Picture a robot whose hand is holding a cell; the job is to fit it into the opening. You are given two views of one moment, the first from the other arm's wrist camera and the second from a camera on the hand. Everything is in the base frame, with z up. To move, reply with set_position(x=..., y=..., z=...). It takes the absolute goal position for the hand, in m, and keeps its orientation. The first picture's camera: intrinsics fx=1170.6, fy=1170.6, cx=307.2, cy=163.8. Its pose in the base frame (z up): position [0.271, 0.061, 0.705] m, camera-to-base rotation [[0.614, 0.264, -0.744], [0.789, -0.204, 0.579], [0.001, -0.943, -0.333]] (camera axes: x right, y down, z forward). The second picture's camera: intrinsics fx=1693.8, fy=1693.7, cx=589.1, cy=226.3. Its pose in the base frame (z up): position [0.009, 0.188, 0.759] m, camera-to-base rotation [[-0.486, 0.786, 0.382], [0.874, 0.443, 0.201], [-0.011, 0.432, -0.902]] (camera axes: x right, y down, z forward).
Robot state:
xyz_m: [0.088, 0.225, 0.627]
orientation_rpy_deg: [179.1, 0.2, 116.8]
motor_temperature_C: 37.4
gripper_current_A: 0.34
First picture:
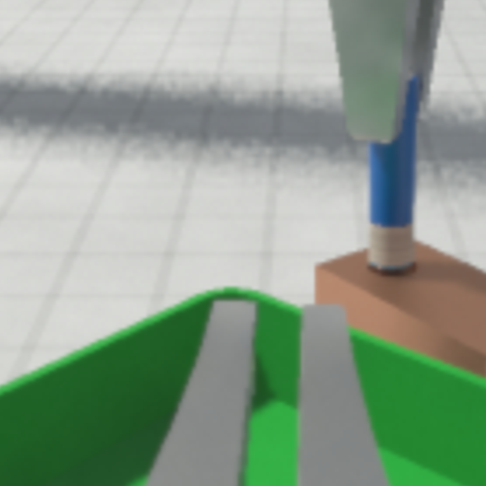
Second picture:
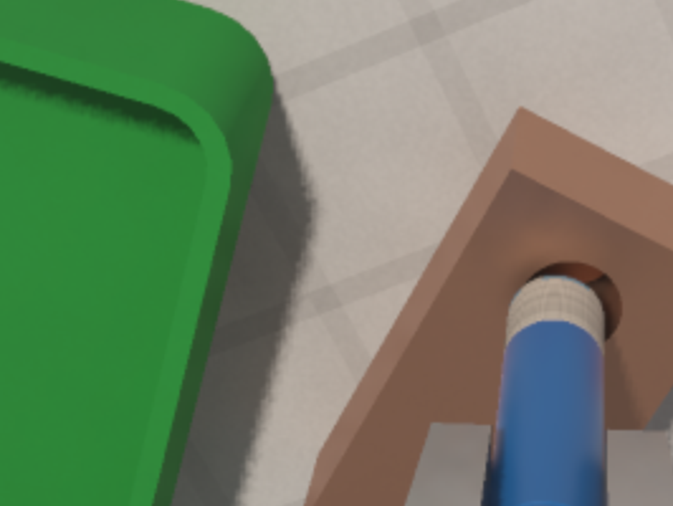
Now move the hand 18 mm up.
set_position(x=0.088, y=0.225, z=0.645)
